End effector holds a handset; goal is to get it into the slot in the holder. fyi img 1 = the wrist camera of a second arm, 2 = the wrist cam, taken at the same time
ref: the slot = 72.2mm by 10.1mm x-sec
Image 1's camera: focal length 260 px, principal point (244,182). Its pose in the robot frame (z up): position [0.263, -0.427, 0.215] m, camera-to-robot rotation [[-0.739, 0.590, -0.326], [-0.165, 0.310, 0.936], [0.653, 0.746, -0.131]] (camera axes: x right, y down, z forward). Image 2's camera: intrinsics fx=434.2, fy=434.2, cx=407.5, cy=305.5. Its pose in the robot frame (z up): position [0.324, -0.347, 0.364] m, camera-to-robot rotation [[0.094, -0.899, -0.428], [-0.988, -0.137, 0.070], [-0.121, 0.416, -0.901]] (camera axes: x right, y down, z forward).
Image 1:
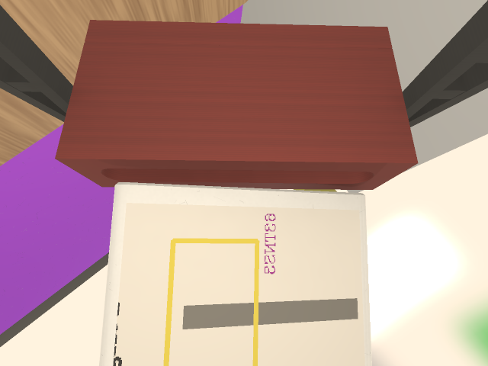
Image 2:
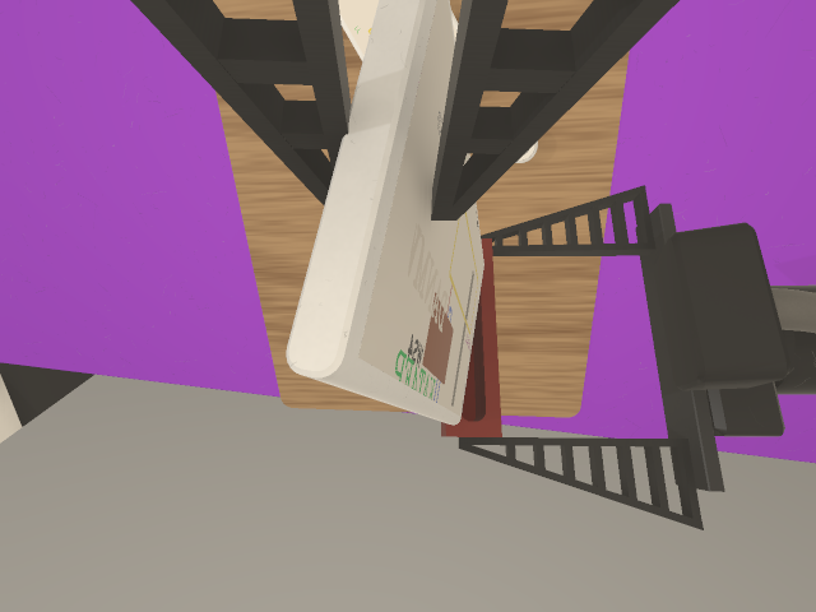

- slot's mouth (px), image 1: (238,176)
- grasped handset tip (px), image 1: (250,189)
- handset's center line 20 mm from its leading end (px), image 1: (249,263)
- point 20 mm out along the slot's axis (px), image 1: (238,253)
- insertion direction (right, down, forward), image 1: [0.00, -0.95, 0.31]
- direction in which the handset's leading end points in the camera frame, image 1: [0.02, -0.99, 0.13]
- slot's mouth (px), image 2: (470,331)
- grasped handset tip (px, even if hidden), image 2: (464,337)
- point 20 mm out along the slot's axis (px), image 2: (476,318)
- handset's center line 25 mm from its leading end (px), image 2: (457,321)
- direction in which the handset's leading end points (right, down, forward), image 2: [0.21, 0.30, 0.93]
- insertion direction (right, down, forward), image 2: [0.03, 0.29, 0.96]
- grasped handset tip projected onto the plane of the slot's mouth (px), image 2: (463,339)
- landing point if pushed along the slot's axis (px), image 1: (250,180)
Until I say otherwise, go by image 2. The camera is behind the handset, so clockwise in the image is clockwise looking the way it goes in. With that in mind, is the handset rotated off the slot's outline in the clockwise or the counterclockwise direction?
It's rotated off in the clockwise direction.
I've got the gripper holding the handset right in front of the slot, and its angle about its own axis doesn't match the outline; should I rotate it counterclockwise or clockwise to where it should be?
Rotate it 10.4° counterclockwise.
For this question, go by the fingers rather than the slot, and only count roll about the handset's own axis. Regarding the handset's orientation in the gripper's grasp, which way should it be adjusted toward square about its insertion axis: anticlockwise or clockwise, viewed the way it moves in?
Anticlockwise
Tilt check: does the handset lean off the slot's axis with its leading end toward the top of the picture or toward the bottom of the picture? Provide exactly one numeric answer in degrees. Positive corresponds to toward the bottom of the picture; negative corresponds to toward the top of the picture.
+0.9
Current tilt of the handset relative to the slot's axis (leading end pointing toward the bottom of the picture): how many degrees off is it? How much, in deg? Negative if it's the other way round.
+0.9
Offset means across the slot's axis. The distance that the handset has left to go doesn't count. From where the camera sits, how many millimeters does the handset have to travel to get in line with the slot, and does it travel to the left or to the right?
2.8 mm, to the right
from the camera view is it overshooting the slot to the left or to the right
to the left
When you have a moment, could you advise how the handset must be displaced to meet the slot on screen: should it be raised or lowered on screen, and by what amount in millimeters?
Raised, 3.3 mm
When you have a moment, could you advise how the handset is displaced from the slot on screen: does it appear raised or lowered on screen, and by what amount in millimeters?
Lowered, 3.3 mm
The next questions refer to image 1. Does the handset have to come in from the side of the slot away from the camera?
Yes
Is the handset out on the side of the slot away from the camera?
Yes
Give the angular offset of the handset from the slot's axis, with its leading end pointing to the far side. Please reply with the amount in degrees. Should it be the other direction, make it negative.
-10.7
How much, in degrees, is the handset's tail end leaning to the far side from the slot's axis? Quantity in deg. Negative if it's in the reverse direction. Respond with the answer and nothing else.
+10.7
